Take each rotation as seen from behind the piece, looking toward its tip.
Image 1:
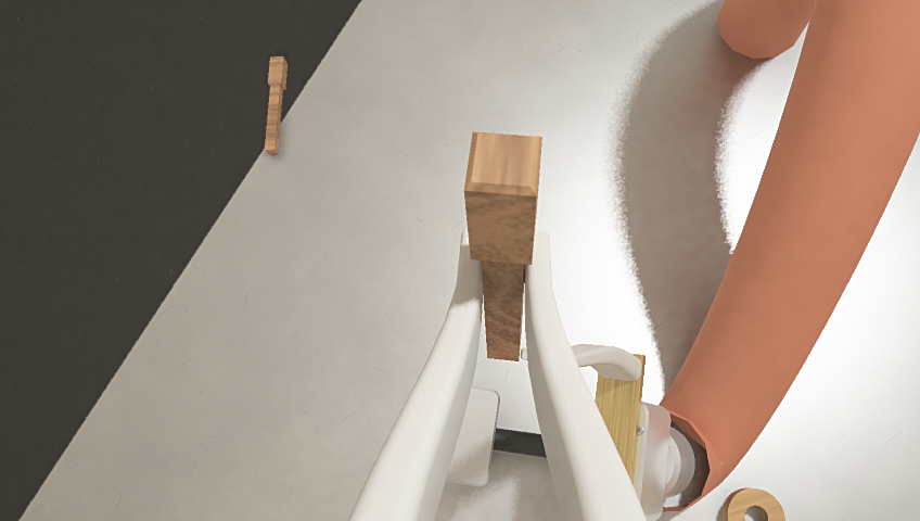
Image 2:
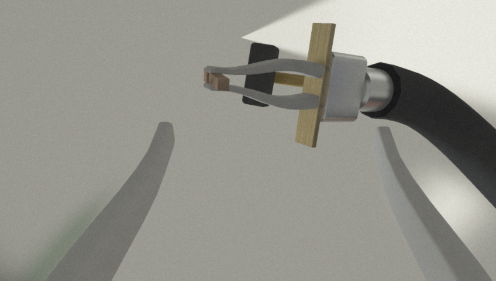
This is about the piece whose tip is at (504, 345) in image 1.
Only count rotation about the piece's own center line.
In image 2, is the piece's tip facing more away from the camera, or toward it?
Toward

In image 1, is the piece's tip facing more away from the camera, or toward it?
Away

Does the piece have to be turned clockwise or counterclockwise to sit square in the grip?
Counterclockwise
